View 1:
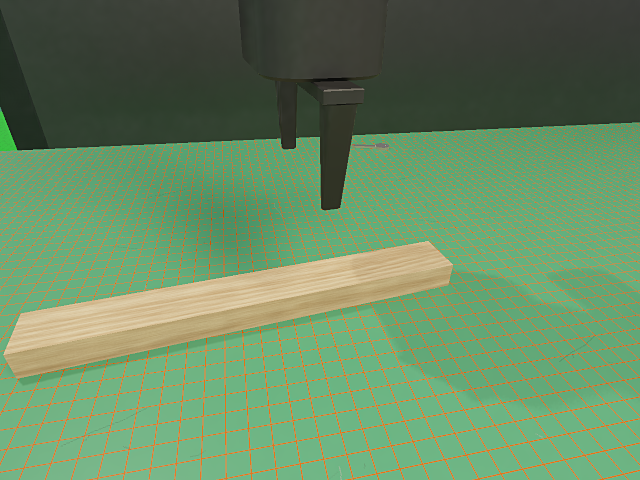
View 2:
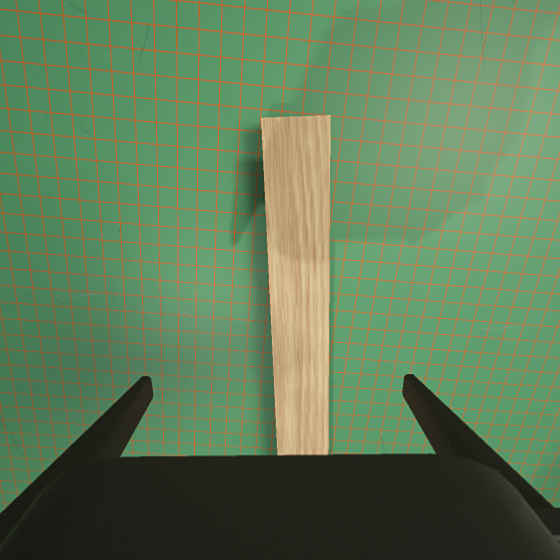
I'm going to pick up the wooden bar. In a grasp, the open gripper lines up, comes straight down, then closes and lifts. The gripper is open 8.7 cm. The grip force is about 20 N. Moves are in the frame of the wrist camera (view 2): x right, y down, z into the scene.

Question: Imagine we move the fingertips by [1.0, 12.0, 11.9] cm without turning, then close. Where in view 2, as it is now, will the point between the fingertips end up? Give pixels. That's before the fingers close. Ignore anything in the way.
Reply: [293, 501]

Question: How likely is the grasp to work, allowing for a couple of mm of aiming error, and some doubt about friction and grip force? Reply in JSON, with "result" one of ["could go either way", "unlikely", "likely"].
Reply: {"result": "likely"}

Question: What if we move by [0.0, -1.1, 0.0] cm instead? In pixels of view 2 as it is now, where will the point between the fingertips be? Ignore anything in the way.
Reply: [278, 353]

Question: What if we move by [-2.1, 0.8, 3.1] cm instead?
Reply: [229, 381]
